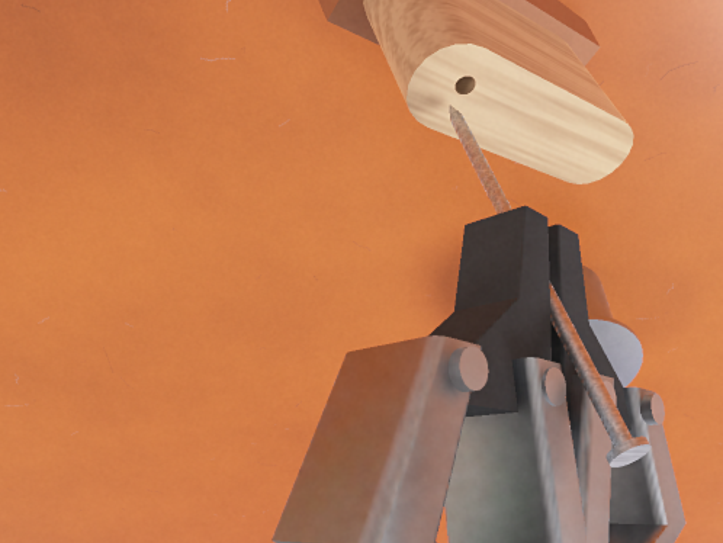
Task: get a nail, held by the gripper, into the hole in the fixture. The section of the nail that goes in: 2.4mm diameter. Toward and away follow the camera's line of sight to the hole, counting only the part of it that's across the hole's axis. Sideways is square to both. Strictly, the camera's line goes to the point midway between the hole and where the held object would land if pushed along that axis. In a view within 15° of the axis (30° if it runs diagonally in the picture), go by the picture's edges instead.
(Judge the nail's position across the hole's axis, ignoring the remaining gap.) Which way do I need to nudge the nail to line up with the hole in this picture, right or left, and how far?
Right, 4.0 mm
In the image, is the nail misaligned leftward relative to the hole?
Yes
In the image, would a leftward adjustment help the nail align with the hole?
No
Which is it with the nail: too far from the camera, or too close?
Too far from the camera, 1.3 mm.
